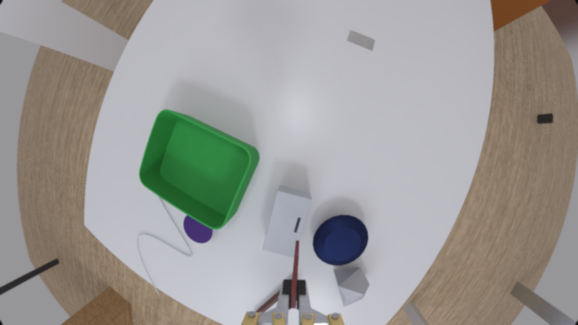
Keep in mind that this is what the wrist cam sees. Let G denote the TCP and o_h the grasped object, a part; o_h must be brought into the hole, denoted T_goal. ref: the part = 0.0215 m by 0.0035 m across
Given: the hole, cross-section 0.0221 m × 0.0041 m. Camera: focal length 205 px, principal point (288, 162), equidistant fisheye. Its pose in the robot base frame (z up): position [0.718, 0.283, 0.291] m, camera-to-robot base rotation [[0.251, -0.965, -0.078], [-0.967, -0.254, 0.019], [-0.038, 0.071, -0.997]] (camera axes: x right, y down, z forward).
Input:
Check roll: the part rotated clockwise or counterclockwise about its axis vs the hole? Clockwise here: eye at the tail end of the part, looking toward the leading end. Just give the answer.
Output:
counterclockwise

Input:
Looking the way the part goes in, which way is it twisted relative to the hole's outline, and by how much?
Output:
Counterclockwise, 14°

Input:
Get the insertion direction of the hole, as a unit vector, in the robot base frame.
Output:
[0.00, 0.00, -1.00]

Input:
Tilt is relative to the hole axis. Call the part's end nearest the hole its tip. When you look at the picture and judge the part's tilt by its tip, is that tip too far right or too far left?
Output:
The tip is too far right.

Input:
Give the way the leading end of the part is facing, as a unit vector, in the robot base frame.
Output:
[-0.01, -0.04, -1.00]

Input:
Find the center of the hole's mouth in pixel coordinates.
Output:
(297, 225)

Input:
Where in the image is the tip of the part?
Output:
(297, 249)

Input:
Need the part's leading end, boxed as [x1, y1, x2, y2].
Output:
[295, 240, 299, 259]

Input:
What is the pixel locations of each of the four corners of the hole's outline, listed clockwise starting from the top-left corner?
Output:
(298, 217), (301, 217), (296, 232), (293, 232)

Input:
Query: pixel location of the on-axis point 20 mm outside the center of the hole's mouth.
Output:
(297, 231)

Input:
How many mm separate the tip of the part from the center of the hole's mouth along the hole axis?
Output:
Unclear at this size: about 46 to 74 mm. A closer look would settle it.

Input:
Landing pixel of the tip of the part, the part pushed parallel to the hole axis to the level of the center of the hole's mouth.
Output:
(297, 225)
